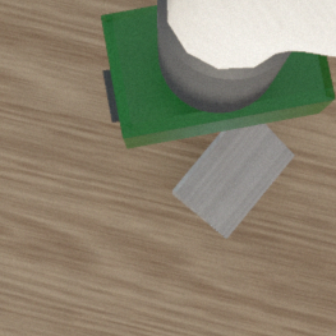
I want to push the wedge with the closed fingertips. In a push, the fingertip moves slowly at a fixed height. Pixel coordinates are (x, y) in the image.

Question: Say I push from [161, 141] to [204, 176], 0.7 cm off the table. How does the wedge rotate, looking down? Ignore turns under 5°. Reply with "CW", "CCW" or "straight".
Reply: CCW
